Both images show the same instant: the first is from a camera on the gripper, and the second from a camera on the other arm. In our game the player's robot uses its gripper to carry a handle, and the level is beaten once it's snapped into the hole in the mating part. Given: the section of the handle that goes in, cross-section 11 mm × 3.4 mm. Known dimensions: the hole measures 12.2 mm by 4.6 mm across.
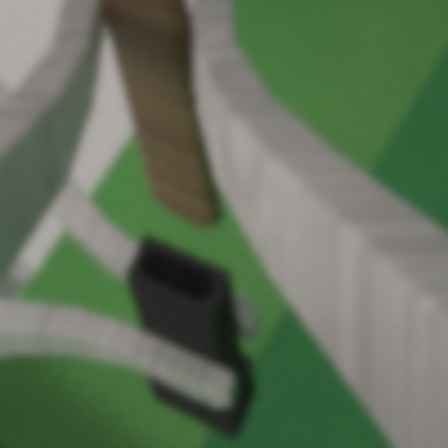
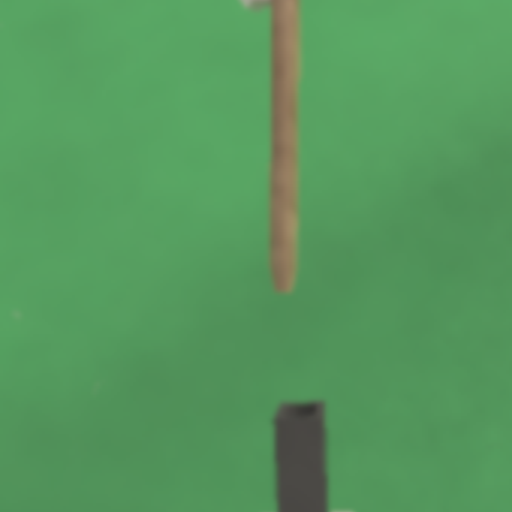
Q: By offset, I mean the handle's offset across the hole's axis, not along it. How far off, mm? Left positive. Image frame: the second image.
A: 2 mm
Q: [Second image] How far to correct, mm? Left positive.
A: -2 mm
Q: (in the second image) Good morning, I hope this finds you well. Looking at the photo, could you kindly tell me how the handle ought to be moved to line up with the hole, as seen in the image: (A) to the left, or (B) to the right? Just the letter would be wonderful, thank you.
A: B
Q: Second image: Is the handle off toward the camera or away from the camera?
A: away from the camera
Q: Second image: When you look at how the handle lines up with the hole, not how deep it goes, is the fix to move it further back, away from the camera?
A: No
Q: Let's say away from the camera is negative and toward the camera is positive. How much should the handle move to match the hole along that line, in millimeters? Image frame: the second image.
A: +3 mm
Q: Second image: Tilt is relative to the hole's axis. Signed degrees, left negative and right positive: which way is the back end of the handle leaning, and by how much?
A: +3°
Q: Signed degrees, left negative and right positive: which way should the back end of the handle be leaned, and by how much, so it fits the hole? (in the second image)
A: -3°
